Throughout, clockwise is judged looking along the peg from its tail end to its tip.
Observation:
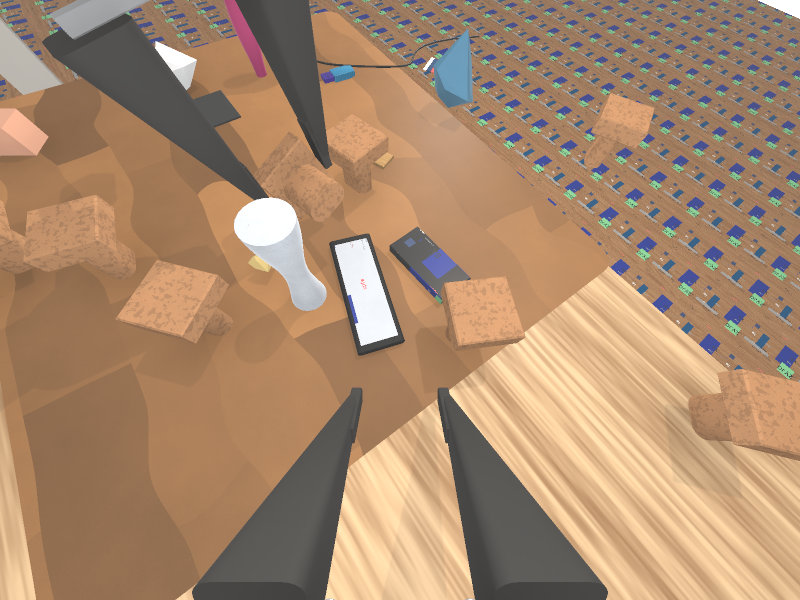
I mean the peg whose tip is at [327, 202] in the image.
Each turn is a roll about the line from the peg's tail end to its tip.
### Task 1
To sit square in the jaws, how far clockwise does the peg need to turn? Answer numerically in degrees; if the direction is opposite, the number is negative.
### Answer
-14
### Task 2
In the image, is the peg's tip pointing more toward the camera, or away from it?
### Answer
Toward
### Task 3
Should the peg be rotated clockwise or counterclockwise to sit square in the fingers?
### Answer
Counterclockwise
